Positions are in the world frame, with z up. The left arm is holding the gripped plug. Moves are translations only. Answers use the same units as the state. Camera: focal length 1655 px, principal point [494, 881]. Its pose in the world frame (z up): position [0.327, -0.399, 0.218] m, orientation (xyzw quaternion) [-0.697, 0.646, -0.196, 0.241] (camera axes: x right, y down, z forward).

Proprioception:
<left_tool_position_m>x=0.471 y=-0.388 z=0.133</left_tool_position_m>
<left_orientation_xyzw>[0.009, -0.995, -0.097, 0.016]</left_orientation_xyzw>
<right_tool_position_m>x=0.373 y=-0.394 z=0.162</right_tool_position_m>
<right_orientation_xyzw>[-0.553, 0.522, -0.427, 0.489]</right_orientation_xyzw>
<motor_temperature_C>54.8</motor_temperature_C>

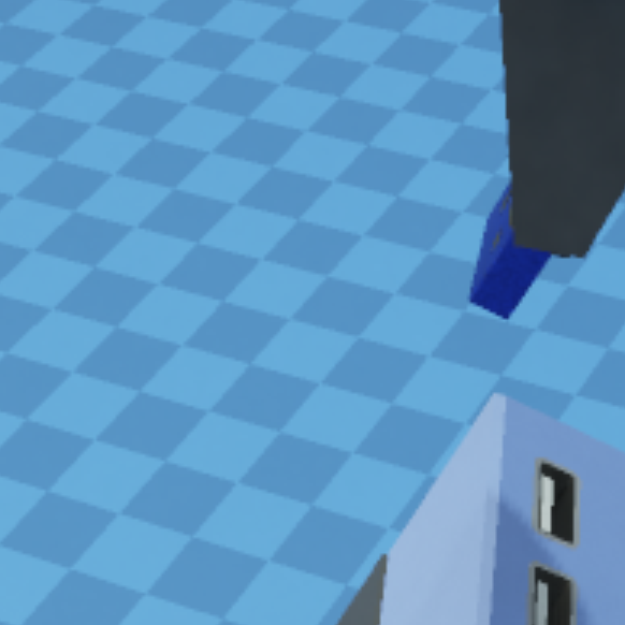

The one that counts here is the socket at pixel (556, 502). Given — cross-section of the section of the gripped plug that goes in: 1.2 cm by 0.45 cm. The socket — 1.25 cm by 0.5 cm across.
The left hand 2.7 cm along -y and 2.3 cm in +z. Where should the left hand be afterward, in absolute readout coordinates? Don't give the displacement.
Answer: x=0.471 y=-0.415 z=0.156
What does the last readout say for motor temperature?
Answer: 54.8 C
